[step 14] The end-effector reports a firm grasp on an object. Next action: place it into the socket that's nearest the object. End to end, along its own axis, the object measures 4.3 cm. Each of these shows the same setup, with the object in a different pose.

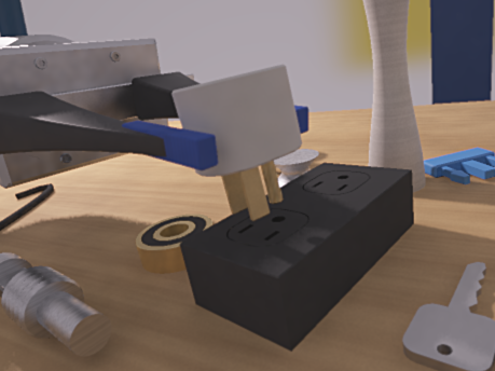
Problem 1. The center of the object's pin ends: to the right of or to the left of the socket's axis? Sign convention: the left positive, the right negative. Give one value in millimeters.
0.7
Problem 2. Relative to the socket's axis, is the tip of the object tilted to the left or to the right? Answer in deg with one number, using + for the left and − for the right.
-4
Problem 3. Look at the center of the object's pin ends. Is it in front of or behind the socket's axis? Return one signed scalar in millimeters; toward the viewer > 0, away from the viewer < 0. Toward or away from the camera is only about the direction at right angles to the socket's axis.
6.4
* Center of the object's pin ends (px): (262, 208)
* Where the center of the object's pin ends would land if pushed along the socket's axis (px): (267, 234)
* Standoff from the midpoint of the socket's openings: 9.8 mm

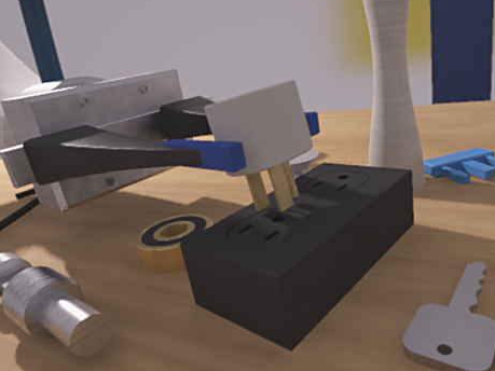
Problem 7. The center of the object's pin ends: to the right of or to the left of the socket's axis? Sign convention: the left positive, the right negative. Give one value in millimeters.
-7.2
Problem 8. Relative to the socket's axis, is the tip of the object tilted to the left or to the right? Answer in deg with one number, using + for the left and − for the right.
-7
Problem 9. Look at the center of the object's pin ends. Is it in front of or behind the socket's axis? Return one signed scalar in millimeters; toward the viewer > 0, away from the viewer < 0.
-12.3
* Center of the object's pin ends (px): (283, 203)
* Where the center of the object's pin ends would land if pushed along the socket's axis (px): (284, 209)
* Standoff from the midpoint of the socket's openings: 2.5 mm
